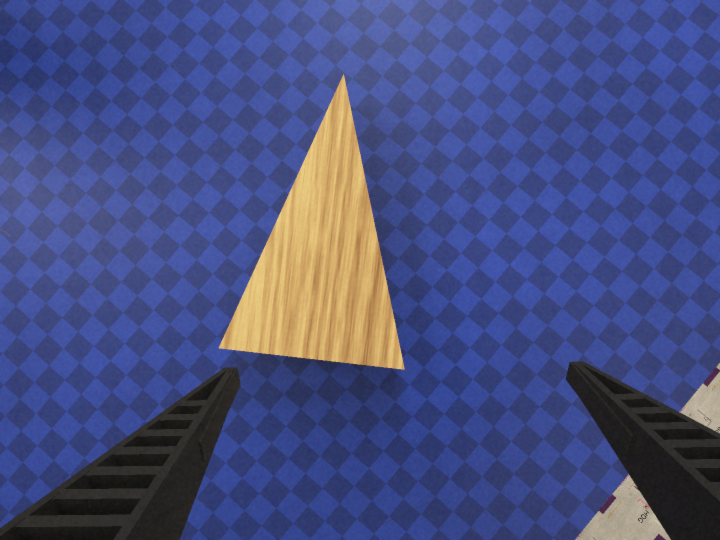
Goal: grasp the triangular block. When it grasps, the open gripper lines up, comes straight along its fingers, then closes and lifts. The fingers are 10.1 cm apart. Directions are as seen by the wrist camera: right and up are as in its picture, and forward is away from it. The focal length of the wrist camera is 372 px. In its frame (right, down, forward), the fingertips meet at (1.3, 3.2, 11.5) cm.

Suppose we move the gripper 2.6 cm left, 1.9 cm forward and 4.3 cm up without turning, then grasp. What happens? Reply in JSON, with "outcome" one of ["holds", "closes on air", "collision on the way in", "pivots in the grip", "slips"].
{"outcome": "closes on air"}

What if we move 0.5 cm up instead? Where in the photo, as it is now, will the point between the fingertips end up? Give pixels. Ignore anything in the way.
(402, 355)
